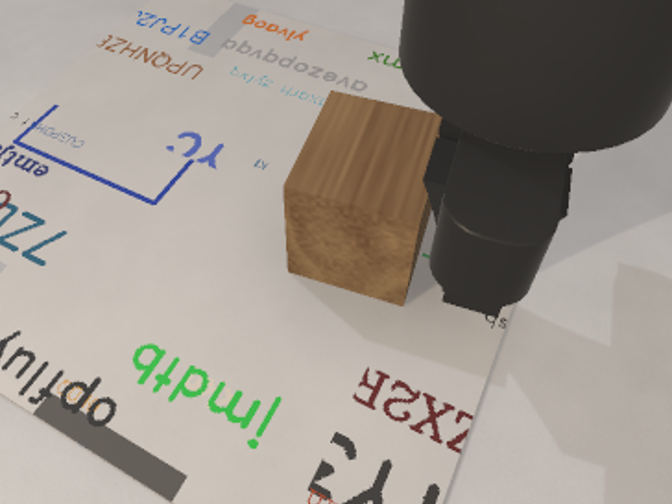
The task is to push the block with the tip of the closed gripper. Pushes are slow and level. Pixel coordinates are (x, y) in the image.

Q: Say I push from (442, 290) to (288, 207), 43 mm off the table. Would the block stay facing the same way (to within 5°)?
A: No
